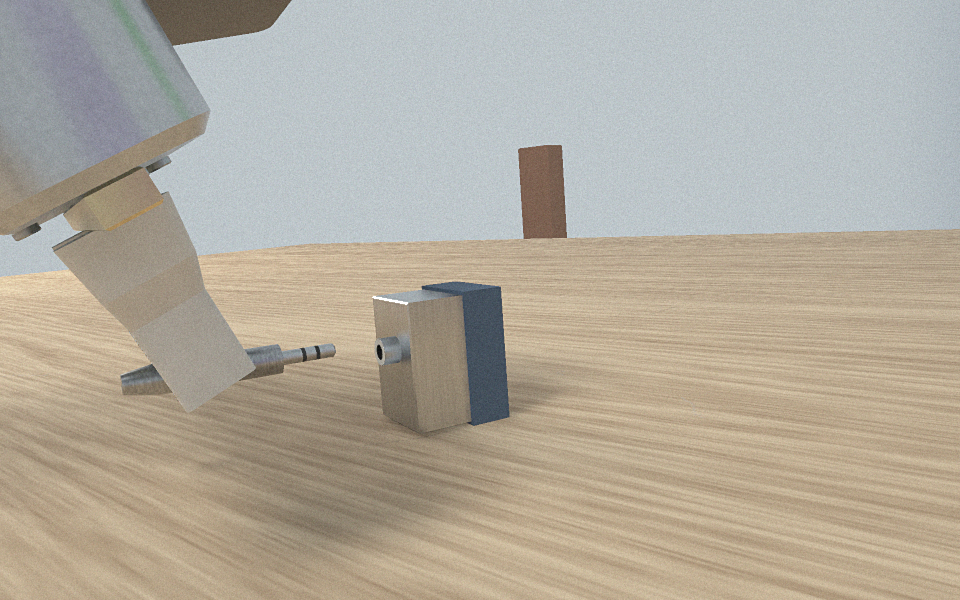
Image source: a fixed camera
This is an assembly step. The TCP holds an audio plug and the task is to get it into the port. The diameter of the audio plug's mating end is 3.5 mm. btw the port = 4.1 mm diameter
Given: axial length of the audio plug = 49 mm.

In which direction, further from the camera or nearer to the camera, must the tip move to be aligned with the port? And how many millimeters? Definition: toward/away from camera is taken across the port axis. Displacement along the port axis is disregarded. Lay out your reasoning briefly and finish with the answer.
Tip at (334, 349), port at (379, 352)
Gap along the axis ≈ 12.4 mm
Pushed straight in, it lands at (379, 342)
Its miss has a component of 1.1 px nearer to the camera
Scale that way ≈ 1.44 px/mm
Offset = 1.1 / 1.44 = 0.8 mm
Answer: Further, 0.8 mm

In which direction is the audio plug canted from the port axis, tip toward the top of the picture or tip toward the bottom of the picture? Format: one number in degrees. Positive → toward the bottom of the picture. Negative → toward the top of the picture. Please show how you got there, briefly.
Tip at (334, 349)
30 mm back along its center line: (211, 370)
If it were straight, that would be at (212, 370)
The difference has a component of 0.1 px toward the top of the picture
At about 4.26 px/mm, that's 0.1 / 4.26 = 0.0 mm
Its tail end leans asin(0.0 / 30) = 0° that way
Answer: 0
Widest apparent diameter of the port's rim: 16 px
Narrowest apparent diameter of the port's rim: 6 px
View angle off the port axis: 68 degrees
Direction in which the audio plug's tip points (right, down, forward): [0.86, -0.13, 0.49]
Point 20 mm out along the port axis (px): (305, 365)
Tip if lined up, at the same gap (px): (334, 360)
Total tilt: 1 degree
